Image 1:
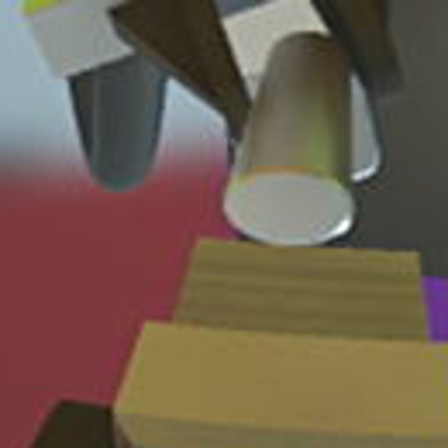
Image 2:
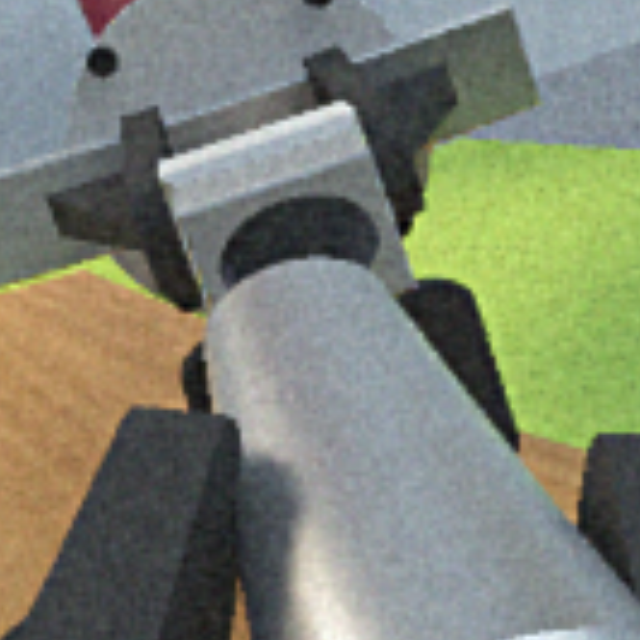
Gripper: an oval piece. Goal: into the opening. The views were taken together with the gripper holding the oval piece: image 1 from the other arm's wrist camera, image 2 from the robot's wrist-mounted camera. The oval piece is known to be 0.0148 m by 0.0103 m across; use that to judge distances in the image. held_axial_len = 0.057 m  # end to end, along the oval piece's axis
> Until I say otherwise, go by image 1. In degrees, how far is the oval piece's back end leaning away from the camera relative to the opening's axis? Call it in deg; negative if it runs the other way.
0

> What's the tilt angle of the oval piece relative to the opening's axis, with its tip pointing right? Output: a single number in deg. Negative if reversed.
-1

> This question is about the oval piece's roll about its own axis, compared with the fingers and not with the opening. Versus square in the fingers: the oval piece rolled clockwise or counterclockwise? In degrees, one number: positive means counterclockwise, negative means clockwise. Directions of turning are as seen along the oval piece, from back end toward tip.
+20

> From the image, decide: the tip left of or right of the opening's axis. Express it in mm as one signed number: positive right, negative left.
-2.5

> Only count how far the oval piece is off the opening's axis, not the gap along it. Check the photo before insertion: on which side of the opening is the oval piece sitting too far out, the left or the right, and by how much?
The left, 2.5 mm

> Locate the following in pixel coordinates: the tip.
(287, 208)

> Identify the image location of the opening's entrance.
(302, 312)

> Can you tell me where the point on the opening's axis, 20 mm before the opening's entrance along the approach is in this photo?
(310, 211)

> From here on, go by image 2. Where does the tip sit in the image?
(296, 322)

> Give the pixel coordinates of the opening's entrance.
(299, 254)

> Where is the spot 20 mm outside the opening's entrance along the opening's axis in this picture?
(326, 311)

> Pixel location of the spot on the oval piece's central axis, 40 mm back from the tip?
(400, 558)

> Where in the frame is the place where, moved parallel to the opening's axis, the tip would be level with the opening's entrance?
(273, 260)

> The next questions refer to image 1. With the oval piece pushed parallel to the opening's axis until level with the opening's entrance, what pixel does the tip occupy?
(275, 311)
